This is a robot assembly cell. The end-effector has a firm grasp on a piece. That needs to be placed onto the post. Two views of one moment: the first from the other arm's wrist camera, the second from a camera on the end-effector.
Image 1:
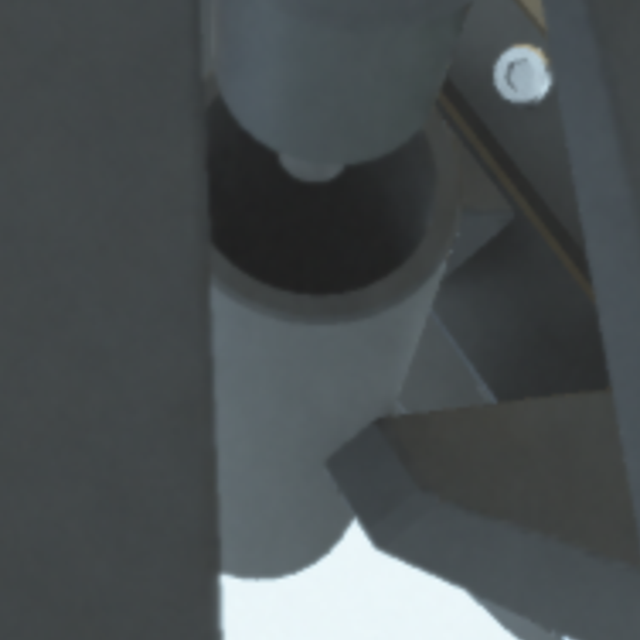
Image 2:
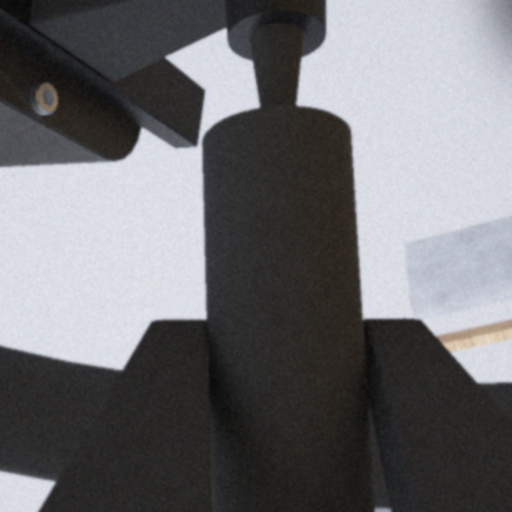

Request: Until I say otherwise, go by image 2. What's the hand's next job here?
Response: It's lined up and straight, so guide it straight on.

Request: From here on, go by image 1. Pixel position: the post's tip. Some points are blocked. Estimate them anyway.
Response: x=312, y=149

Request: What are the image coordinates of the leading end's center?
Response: x=311, y=173

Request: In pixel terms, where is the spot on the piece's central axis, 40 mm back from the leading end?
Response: x=259, y=436

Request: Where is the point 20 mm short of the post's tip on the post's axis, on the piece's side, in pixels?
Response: x=286, y=310

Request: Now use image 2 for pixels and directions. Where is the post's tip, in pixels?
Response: x=278, y=118

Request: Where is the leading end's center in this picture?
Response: x=275, y=137

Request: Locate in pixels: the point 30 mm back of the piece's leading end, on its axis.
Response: x=288, y=438

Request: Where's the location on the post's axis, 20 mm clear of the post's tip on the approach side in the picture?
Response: x=283, y=312

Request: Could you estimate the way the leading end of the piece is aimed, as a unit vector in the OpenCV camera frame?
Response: [-0.02, -0.98, 0.18]

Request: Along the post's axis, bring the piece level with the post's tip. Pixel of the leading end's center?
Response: x=275, y=118

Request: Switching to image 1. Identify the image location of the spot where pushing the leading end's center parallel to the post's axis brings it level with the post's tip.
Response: x=314, y=155

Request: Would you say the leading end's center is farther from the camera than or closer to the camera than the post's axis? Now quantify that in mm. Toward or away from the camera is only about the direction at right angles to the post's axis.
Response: closer, 0.3 mm
